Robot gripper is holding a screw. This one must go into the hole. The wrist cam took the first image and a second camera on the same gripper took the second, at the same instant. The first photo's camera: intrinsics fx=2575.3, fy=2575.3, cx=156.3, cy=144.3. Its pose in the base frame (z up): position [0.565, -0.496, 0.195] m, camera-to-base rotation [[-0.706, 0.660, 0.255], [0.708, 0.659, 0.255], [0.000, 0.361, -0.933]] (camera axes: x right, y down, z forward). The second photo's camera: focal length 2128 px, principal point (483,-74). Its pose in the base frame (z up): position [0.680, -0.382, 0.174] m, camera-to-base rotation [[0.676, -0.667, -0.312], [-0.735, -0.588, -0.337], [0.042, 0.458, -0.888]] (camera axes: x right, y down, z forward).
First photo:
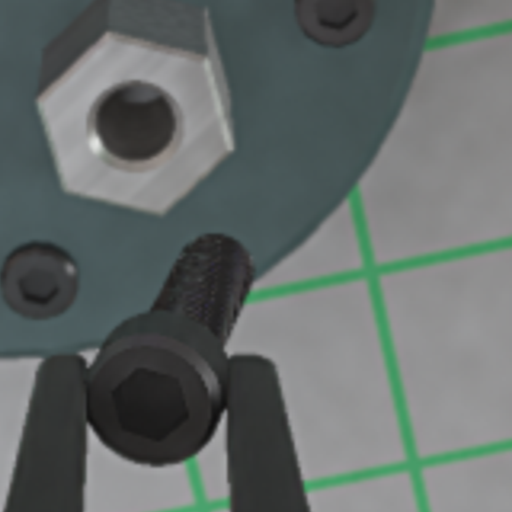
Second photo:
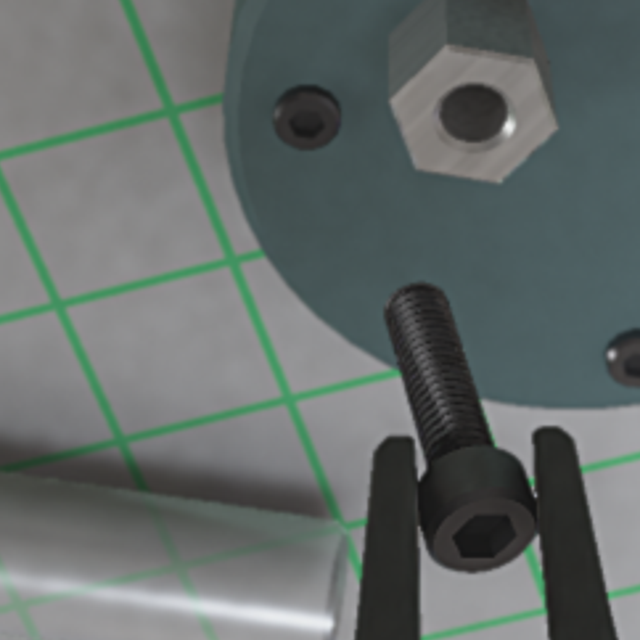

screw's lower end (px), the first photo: (216,268)
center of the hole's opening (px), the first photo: (135,127)
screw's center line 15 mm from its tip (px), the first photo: (174,354)
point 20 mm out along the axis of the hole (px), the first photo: (132,237)
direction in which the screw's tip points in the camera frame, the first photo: [0.18, -0.28, 0.94]
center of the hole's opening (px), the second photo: (474,117)
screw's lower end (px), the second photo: (415,306)
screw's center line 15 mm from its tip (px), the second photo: (459,452)
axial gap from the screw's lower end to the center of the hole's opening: 25.1 mm
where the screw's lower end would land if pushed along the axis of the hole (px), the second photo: (411,121)
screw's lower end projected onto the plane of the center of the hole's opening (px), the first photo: (209,126)
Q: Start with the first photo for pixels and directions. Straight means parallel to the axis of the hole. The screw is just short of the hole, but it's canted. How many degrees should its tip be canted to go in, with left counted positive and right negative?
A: +10°
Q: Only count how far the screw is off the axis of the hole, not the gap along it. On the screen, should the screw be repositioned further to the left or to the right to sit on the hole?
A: It should be repositioned further to the left.
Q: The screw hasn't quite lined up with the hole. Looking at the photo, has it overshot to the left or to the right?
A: It has overshot to the right.
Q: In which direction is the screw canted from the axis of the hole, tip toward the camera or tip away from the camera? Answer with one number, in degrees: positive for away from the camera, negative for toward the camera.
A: +5
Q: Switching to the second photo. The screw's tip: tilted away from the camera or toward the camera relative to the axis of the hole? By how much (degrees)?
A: 5 degrees toward
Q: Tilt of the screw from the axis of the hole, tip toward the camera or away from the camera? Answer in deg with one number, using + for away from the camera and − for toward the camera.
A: -5
